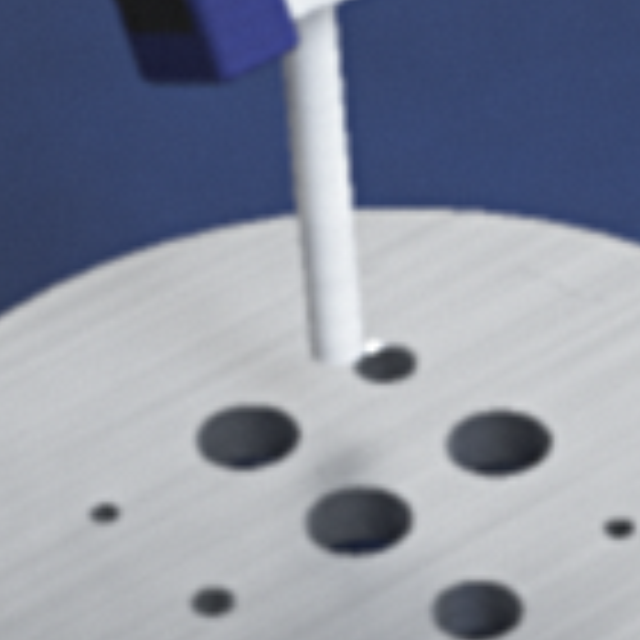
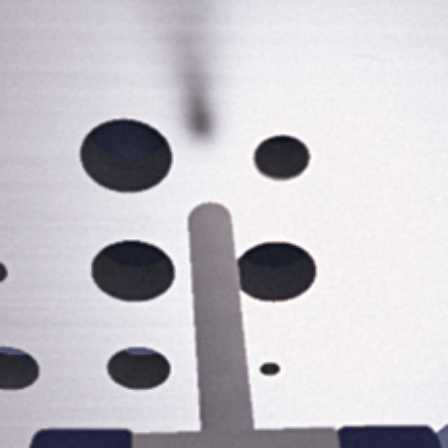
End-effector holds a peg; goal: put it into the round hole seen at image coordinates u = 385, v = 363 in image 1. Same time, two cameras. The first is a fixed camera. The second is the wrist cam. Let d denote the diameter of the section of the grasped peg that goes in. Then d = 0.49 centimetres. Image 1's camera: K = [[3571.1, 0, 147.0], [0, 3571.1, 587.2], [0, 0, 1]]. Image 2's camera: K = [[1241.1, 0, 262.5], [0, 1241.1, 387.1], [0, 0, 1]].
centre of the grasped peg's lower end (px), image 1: (336, 351)
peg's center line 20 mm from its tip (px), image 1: (319, 164)
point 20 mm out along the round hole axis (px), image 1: (375, 193)
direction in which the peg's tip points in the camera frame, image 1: [0.11, 0.82, 0.57]
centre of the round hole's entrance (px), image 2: (281, 158)
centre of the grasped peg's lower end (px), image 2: (209, 220)
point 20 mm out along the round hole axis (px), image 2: (289, 283)
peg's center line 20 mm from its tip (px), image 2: (220, 341)
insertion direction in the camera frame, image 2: [-0.03, -0.74, 0.67]
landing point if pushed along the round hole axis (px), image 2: (209, 178)
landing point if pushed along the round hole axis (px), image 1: (340, 410)

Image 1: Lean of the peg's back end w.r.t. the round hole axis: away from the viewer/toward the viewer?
away

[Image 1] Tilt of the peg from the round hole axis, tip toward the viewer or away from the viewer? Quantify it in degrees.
6° toward

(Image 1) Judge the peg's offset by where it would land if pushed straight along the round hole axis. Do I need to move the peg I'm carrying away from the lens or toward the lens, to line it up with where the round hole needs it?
I need to move it away from the lens.

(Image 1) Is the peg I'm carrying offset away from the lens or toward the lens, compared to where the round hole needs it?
It's offset toward the lens.

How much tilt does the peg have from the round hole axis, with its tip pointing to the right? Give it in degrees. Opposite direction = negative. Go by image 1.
1

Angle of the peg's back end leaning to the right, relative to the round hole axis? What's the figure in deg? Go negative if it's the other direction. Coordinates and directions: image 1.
-1
